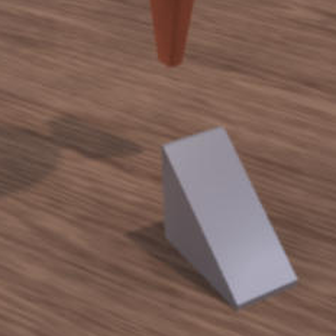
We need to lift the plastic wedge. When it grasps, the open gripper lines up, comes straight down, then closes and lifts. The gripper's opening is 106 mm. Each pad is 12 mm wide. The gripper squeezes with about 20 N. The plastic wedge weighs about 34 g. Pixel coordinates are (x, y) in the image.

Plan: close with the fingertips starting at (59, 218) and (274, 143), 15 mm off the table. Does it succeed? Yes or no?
No
